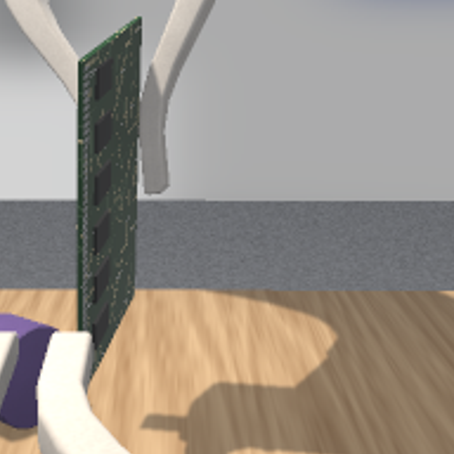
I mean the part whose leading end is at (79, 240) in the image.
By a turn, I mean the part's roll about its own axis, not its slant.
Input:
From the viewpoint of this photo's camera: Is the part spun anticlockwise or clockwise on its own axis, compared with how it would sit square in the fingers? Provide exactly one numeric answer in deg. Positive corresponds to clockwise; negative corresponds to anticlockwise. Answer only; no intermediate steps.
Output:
14

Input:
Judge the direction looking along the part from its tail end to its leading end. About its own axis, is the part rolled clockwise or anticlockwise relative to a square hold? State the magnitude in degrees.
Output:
14° anticlockwise

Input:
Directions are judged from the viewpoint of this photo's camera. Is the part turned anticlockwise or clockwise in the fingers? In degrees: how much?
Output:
14° clockwise

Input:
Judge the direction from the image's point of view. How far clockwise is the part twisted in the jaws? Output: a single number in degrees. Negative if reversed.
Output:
14
